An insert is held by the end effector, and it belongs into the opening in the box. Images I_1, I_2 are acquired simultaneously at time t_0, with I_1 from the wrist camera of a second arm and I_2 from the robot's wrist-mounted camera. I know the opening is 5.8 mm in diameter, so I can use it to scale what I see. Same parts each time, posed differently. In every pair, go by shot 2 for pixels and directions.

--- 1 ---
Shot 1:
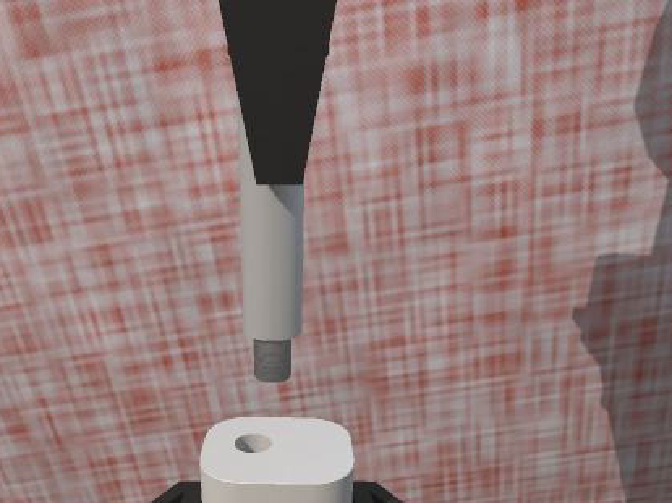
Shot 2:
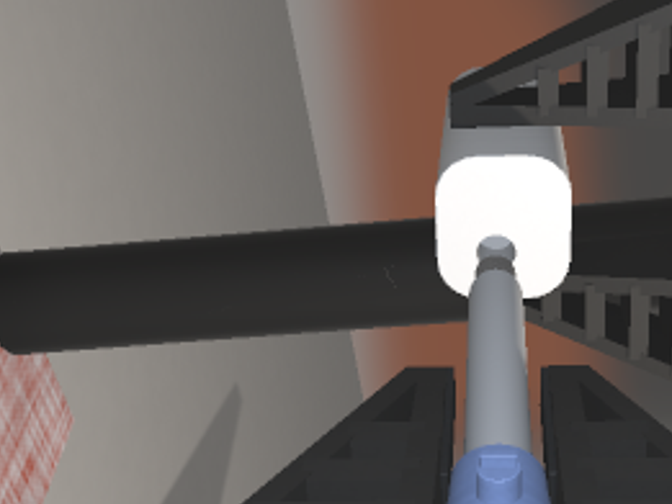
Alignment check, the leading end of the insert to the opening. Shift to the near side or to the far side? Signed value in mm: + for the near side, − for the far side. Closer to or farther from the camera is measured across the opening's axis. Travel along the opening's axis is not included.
-3.0

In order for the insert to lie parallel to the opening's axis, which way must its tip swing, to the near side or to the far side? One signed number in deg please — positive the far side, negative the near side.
0

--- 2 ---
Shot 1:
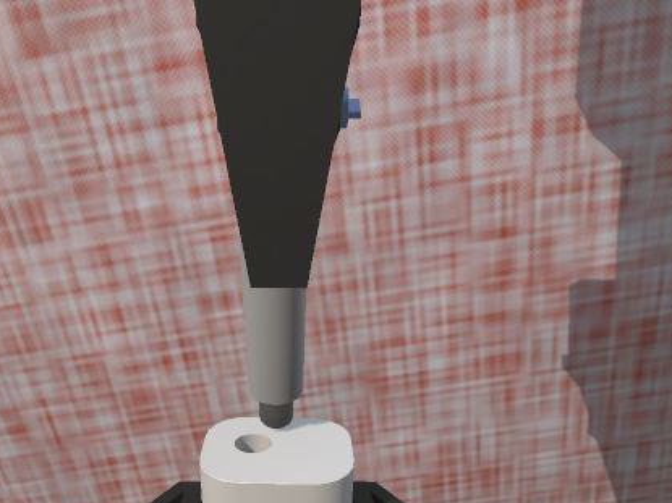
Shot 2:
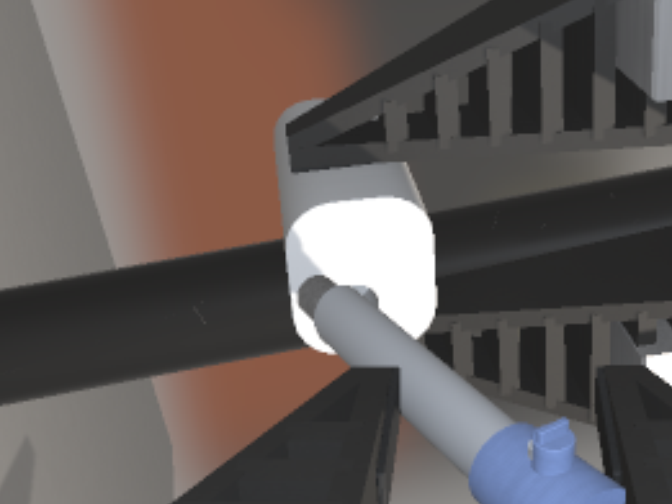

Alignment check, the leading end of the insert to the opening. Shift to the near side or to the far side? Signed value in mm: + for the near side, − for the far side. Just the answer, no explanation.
-3.8
